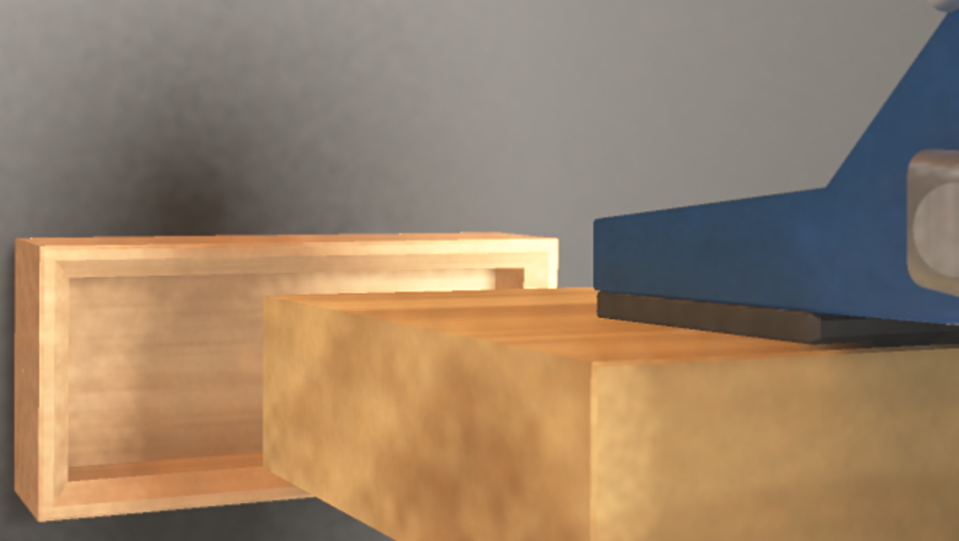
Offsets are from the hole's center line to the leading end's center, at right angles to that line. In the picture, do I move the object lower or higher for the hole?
Move it lower in the picture.
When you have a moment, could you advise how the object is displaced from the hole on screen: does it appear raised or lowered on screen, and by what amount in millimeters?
Raised, 6.1 mm
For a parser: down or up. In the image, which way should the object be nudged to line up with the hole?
down
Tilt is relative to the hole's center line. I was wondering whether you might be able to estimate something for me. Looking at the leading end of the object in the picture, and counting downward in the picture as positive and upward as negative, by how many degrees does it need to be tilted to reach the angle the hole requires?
-2°
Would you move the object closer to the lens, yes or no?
Yes
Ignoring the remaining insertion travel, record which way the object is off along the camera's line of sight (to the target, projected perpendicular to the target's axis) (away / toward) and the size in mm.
Away, 5.8 mm
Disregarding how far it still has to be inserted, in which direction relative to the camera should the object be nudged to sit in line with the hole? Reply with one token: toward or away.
toward
